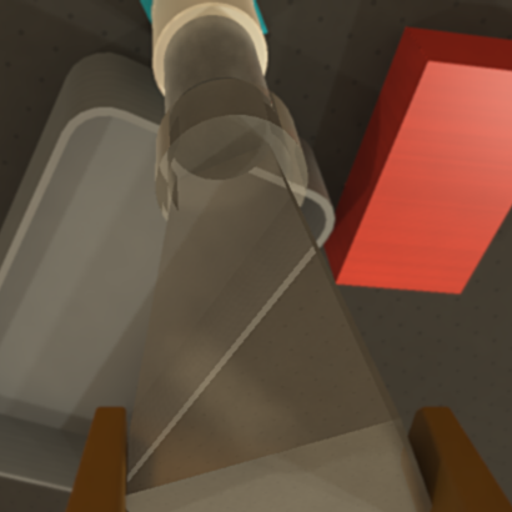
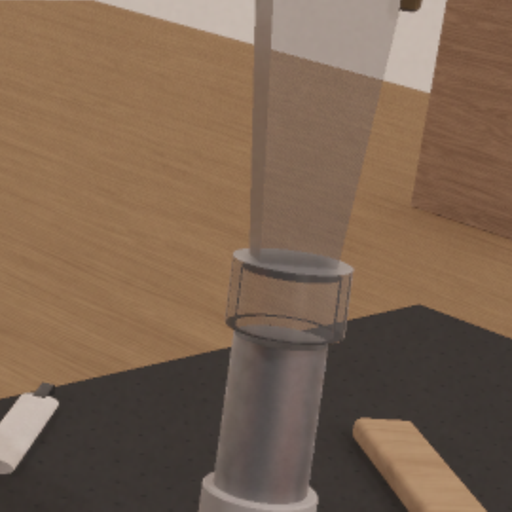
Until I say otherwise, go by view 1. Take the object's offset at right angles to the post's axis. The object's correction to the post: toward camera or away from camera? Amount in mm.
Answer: Toward camera, 2.3 mm.

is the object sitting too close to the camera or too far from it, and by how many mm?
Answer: too far from the camera, 2.3 mm

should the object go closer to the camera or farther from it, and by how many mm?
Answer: closer to the camera, 2.3 mm
